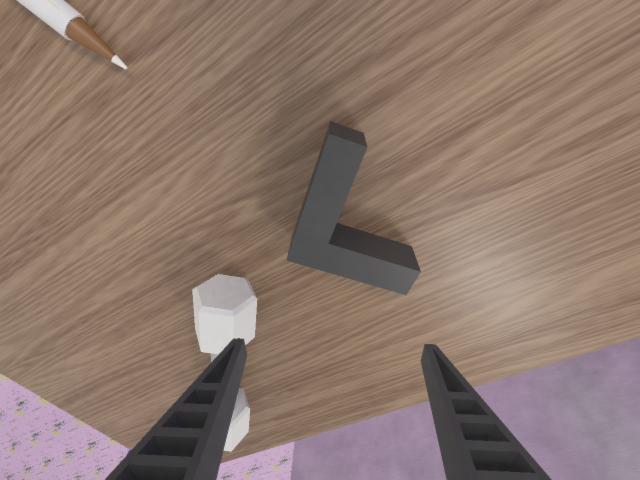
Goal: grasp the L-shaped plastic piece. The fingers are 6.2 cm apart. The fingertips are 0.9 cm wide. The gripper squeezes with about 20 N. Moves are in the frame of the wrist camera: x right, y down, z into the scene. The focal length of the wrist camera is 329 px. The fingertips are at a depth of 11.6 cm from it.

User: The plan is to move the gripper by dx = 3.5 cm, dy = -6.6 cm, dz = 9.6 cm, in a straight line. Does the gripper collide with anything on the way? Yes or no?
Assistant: Yes

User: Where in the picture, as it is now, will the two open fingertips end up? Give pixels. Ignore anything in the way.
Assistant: [332, 197] and [430, 198]

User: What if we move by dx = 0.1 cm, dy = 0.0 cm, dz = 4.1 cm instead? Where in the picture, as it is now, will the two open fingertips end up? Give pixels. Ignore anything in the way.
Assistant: [267, 319] and [398, 323]

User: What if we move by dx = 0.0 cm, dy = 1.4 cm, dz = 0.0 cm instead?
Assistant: [245, 386] and [422, 393]

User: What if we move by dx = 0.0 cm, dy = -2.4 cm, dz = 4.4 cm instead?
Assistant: [266, 268] and [393, 270]

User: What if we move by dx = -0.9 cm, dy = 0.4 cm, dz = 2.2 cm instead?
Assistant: [235, 340] and [383, 345]

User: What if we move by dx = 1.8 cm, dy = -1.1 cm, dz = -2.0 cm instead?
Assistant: [290, 332] and [505, 338]

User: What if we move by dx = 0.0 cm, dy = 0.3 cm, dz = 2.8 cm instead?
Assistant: [259, 334] and [402, 338]

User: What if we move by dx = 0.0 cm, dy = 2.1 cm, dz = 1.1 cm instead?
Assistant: [252, 390] and [413, 396]
